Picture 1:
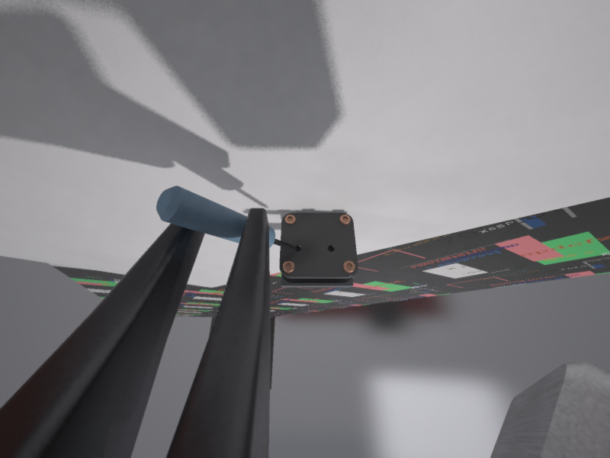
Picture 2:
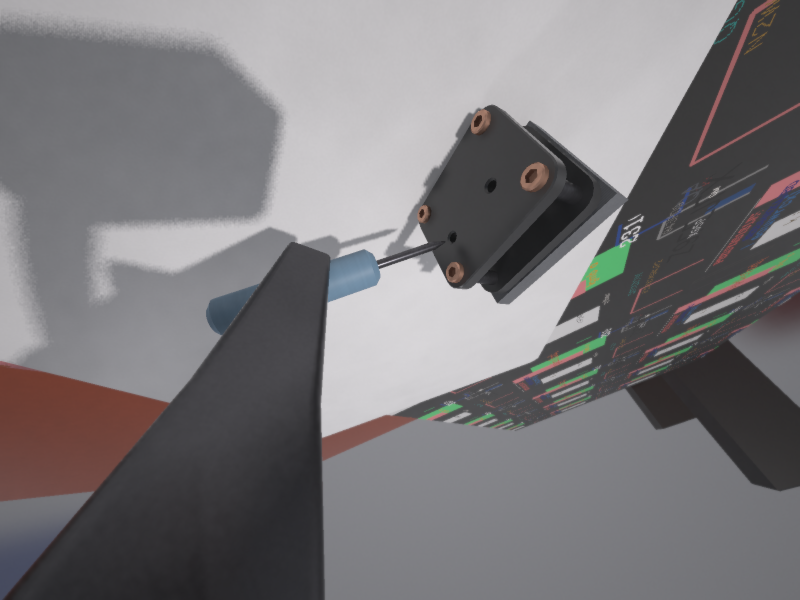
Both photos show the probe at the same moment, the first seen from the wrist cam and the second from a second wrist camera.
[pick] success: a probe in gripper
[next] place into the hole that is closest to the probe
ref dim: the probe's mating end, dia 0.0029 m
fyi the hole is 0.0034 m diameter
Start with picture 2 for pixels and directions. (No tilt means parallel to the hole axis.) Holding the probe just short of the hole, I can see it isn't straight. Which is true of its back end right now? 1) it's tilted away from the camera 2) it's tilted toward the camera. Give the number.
1
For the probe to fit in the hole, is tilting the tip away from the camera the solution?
Yes
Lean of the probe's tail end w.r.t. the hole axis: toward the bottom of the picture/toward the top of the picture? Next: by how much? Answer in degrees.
29° down
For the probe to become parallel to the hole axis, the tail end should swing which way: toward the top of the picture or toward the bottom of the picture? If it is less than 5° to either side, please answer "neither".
up
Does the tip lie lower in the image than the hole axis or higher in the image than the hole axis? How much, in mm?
1.8 mm lower
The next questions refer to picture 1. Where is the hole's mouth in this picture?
(297, 248)
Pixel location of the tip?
(295, 249)
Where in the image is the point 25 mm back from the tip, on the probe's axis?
(267, 238)
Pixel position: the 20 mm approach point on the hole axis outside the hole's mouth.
(296, 234)
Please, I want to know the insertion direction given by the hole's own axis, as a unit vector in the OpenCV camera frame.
[0.00, 0.43, 0.90]
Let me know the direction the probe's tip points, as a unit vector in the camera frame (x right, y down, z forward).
[0.51, 0.27, 0.81]
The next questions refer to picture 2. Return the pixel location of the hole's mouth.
(452, 237)
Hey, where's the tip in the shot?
(445, 241)
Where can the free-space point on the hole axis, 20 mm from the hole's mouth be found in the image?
(400, 225)
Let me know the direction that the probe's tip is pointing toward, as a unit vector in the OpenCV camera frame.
[0.93, -0.34, 0.16]
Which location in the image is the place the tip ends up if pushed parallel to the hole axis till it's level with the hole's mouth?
(451, 243)
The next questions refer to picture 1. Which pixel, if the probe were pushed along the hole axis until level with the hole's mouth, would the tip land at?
(295, 250)
